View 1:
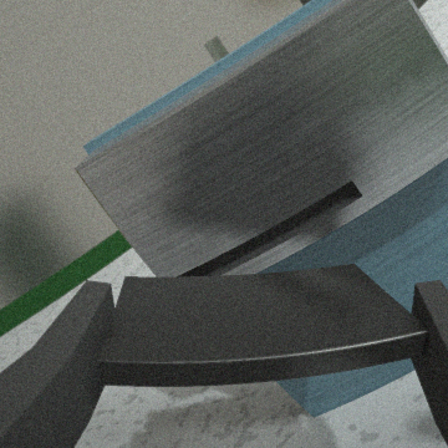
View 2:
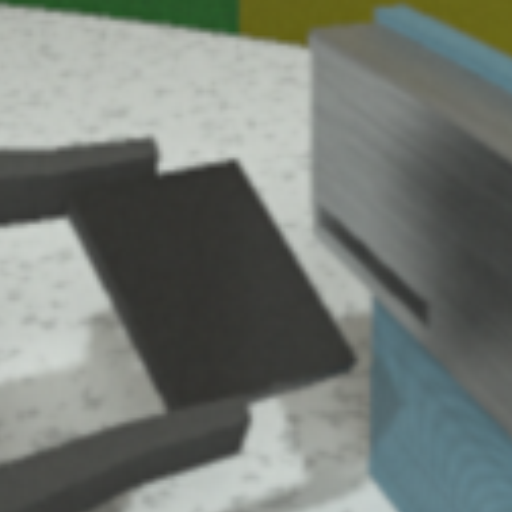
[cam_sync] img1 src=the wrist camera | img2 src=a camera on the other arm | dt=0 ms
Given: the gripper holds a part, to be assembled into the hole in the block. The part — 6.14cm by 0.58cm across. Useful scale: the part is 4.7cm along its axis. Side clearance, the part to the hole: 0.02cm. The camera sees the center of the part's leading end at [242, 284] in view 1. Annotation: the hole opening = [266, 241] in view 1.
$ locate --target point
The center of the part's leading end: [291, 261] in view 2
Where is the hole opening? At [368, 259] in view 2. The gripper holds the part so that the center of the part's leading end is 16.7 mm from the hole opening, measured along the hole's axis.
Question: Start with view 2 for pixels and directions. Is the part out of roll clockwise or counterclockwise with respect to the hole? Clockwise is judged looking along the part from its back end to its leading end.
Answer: clockwise

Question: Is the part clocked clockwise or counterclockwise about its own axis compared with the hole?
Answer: clockwise

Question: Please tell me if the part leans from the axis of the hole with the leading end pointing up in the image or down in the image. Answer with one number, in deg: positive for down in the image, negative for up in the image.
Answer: -3

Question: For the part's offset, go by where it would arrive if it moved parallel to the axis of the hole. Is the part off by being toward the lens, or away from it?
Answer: Away from the lens, 7 mm.

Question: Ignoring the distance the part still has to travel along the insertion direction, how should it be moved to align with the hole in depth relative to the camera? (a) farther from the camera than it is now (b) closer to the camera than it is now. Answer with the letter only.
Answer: b

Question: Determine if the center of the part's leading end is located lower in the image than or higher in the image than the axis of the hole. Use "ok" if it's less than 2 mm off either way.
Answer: higher

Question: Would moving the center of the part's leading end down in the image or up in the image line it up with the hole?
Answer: down

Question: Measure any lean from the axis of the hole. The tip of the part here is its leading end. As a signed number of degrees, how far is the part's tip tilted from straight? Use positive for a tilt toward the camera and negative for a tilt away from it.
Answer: -15°
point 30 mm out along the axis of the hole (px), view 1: [264, 298]
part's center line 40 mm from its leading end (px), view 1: [266, 353]
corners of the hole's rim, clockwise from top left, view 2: [318, 201], [428, 304], [427, 329], [318, 223]
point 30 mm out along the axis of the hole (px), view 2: [249, 282]
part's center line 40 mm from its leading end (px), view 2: [145, 298]
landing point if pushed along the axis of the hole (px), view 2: [355, 249]
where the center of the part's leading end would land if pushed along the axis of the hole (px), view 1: [245, 254]
